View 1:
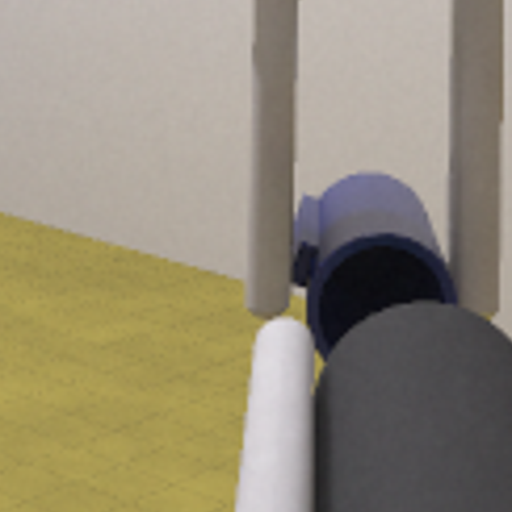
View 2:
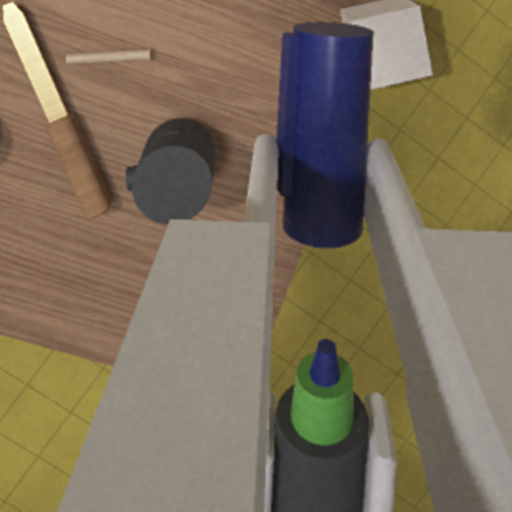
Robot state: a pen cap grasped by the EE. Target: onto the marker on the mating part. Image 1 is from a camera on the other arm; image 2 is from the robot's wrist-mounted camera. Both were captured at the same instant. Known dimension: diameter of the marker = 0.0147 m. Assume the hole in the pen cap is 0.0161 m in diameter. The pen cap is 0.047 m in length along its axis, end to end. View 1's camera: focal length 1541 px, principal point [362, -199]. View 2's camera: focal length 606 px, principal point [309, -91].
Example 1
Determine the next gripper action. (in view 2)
Tilt the pen cap's tail end 5° toward the camera, pivoting on its leading end. Shift the pen cap 2.9 mm right and 4.9 mm toward the camera. Then push it straight on.
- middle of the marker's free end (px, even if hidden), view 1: [414, 346]
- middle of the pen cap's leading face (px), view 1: [382, 310]
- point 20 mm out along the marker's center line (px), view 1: [404, 285]
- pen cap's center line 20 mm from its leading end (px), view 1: [375, 274]
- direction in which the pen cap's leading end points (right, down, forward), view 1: [0.03, -0.08, -1.00]
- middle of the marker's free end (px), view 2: [326, 346]
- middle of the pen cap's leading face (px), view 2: [322, 227]
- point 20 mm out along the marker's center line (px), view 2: [332, 264]
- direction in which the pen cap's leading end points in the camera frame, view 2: [-0.06, 1.00, -0.01]
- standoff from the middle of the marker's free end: 25.7 mm
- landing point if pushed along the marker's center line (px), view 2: [315, 328]
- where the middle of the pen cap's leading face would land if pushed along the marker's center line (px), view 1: [391, 392]
